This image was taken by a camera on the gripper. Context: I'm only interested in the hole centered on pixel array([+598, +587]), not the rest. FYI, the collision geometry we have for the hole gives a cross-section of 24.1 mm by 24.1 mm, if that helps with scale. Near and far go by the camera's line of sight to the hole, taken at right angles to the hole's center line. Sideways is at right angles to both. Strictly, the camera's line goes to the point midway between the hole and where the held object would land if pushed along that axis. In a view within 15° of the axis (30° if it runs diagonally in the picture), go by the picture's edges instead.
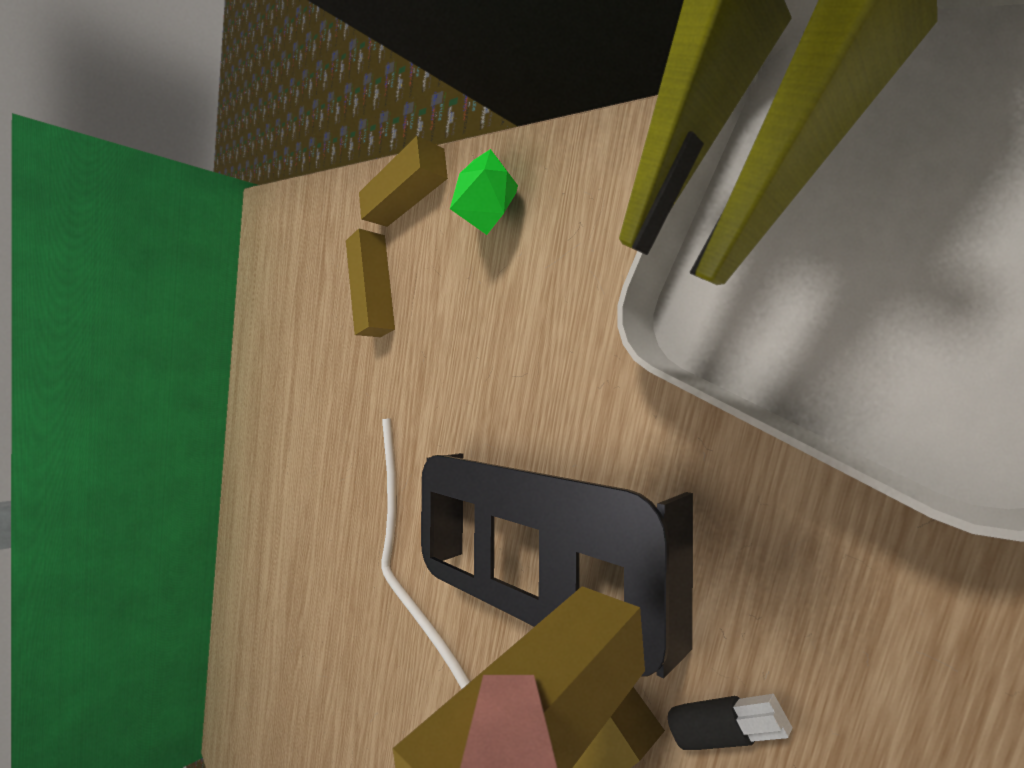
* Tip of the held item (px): (612, 626)
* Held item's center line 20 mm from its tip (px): (580, 660)
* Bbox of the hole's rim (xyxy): [575, 551, 623, 626]
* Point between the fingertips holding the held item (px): (508, 738)
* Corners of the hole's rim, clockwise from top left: (575, 551), (623, 567), (623, 626), (575, 605)
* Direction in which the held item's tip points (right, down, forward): [0.68, -0.15, 0.72]
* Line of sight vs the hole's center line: 40°
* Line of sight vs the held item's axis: 47°
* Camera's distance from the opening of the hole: 21.7 cm
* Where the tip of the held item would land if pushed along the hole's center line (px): (645, 603)

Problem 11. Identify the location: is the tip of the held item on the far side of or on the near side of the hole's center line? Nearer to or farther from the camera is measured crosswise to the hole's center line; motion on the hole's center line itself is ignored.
Near side

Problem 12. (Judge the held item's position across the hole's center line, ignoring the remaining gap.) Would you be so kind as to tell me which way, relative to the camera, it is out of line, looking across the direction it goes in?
Toward the camera

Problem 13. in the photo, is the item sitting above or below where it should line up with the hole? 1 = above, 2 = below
2
